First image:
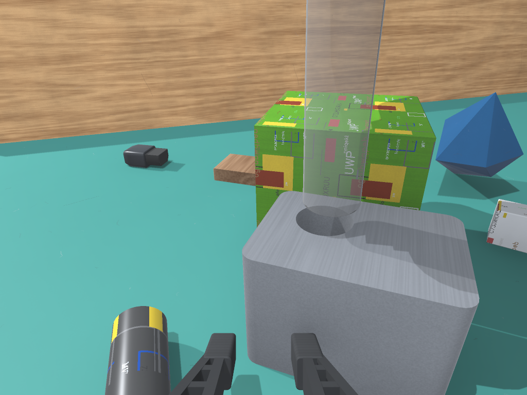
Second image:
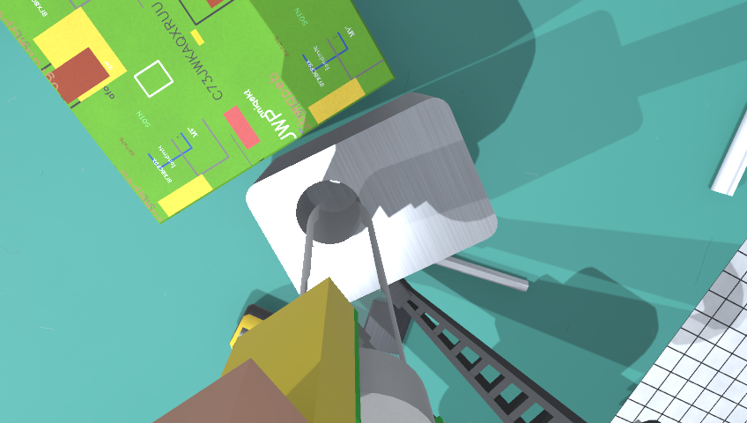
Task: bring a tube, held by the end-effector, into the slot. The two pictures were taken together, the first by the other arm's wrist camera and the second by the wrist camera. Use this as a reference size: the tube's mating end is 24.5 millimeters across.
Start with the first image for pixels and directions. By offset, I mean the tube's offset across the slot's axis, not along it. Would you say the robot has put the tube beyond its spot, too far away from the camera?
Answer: No
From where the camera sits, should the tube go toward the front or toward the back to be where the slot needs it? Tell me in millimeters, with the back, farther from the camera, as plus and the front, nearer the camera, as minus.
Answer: +4.2 mm
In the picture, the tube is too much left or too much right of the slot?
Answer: Too much right
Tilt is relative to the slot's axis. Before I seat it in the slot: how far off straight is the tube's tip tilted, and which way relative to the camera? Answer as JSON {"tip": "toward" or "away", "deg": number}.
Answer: {"tip": "away", "deg": 5}
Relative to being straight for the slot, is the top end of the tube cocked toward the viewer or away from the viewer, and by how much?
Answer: Toward the viewer, 5°
